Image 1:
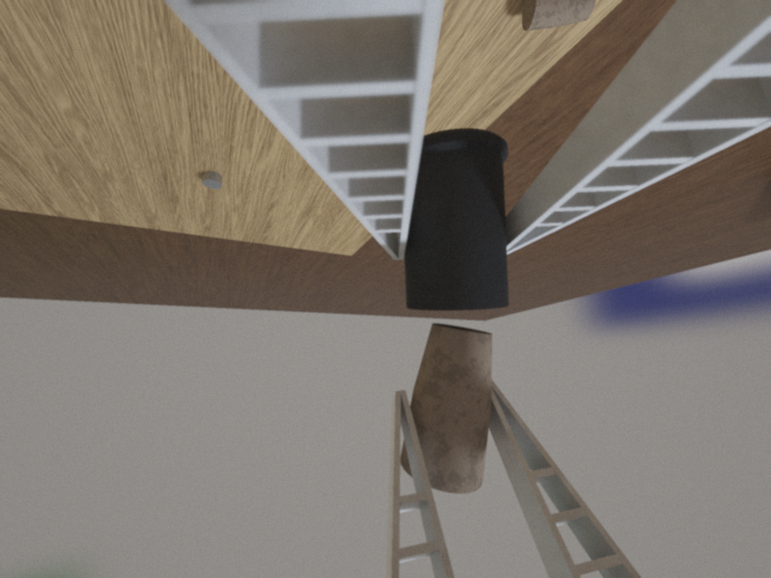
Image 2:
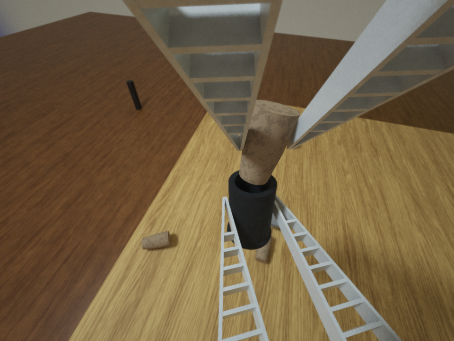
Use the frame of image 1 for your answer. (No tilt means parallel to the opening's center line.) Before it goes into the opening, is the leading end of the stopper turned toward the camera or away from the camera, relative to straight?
away

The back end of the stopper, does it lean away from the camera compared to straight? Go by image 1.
No

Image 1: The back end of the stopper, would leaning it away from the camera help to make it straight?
Yes

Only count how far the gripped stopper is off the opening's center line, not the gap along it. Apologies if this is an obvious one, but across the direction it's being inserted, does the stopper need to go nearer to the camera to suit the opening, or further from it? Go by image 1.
further

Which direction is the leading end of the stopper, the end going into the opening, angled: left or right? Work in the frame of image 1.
right

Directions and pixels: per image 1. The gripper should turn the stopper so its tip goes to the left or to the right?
So the tip goes to the left.

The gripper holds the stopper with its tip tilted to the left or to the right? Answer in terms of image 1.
The tip is tilted to the right.

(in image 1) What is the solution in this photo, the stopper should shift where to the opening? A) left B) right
A

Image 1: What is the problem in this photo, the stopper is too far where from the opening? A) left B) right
B
